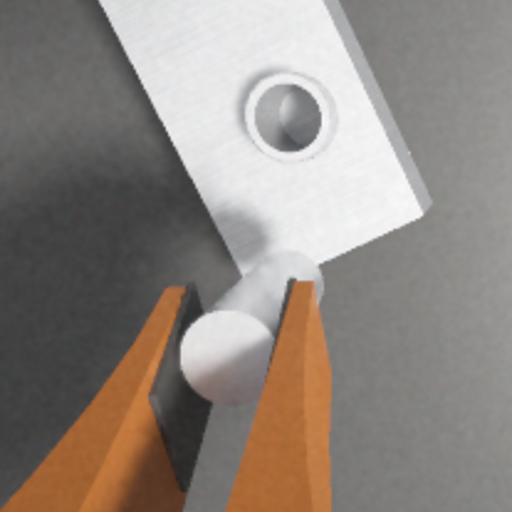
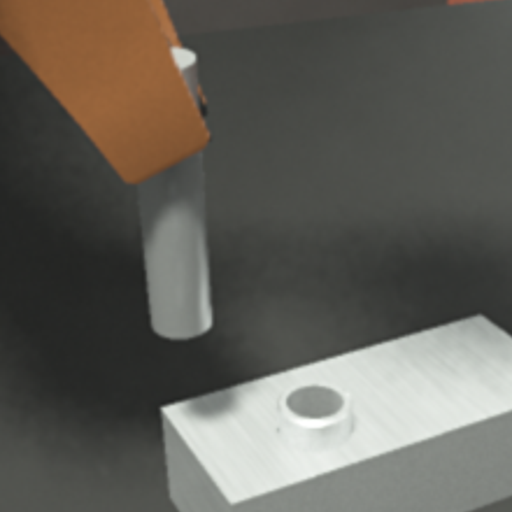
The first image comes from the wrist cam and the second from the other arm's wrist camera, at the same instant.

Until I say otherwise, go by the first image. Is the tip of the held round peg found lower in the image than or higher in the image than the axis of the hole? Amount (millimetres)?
Lower, 23.1 mm

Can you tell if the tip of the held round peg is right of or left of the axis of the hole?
Right

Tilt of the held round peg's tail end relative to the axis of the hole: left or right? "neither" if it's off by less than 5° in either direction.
neither

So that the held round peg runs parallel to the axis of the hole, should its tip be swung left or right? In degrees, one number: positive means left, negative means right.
-3.5

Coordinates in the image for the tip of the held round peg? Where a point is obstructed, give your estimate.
(288, 285)

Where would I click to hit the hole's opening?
(288, 118)

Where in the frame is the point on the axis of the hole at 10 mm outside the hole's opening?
(274, 119)

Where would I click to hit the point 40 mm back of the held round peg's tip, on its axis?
(238, 347)

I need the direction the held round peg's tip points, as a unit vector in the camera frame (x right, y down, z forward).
[-0.05, -0.26, 0.96]

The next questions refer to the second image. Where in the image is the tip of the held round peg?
(181, 321)

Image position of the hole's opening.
(314, 401)

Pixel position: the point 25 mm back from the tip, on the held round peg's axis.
(170, 188)

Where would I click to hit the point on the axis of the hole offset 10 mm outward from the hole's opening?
(315, 355)

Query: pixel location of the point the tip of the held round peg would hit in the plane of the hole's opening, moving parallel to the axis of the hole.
(189, 414)

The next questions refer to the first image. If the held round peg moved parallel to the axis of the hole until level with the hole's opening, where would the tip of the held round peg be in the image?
(311, 264)
